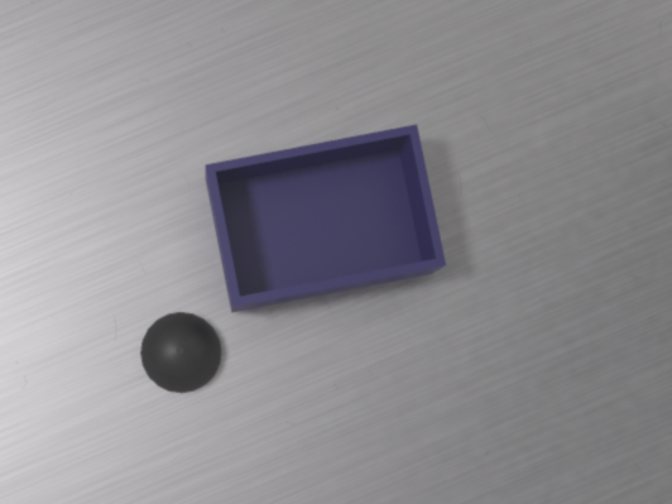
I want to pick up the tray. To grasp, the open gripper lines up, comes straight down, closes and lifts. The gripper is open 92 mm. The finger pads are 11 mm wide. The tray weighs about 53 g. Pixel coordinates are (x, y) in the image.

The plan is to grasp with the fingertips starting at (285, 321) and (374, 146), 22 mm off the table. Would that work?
No
